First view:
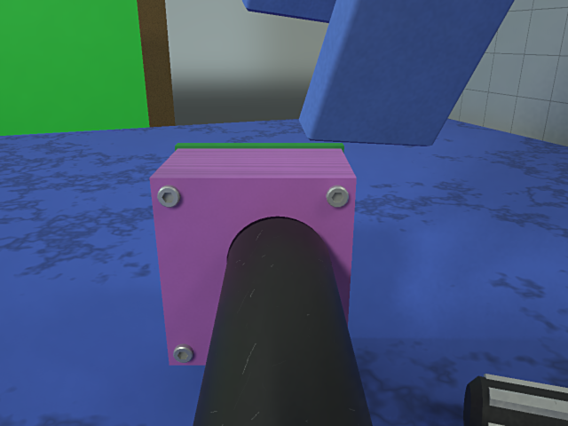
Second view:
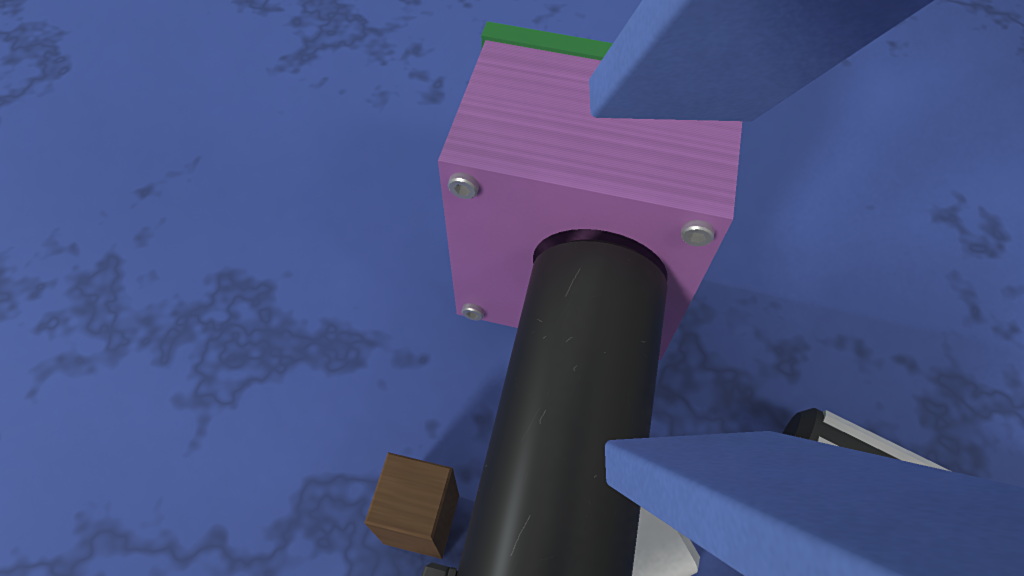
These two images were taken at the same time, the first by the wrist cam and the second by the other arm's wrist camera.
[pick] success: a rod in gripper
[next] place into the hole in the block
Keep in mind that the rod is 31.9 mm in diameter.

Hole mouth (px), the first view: (277, 264)
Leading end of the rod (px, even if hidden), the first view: (279, 263)
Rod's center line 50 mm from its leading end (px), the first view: (281, 371)
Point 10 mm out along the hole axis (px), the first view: (277, 279)
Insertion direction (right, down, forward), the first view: [0.00, -0.35, 0.94]
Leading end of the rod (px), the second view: (599, 274)
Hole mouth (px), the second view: (598, 270)
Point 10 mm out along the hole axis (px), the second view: (591, 306)
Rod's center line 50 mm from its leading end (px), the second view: (561, 481)
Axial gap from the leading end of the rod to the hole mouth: 2 mm
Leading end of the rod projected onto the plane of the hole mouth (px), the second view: (600, 268)
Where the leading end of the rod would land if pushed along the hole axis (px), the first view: (279, 261)

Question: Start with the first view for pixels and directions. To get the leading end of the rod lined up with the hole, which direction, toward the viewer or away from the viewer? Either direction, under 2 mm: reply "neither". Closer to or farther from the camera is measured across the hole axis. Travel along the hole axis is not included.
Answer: neither

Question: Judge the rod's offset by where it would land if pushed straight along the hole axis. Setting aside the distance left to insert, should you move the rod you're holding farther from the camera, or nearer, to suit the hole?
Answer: Farther

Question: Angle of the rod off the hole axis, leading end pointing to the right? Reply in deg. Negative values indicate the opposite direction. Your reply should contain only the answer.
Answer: -1

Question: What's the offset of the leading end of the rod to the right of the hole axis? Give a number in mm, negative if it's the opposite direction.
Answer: 0
